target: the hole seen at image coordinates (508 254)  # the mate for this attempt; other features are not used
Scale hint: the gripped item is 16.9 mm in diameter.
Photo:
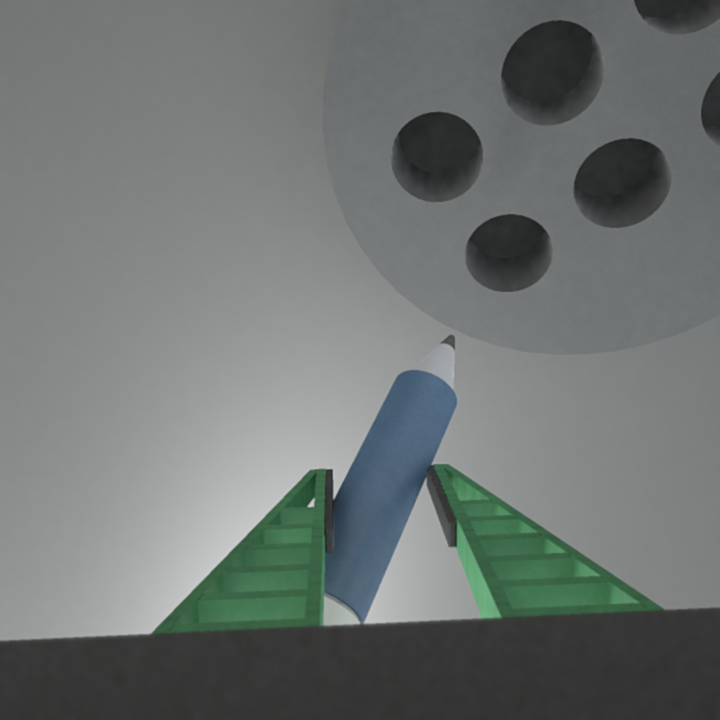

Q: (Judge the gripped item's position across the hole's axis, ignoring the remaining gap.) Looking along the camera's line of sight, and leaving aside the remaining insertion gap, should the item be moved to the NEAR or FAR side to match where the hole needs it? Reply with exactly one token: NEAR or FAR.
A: NEAR
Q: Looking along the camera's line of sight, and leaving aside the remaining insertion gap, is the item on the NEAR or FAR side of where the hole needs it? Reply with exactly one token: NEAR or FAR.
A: FAR
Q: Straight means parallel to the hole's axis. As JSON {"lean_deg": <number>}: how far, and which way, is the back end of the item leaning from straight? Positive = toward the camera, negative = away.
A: {"lean_deg": -12}
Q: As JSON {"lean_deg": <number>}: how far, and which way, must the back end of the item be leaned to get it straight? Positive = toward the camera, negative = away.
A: {"lean_deg": 12}
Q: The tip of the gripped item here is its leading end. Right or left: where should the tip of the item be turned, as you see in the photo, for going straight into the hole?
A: left
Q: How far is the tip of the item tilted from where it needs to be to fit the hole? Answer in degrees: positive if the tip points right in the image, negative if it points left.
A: +17°
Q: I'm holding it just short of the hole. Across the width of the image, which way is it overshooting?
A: To the left.
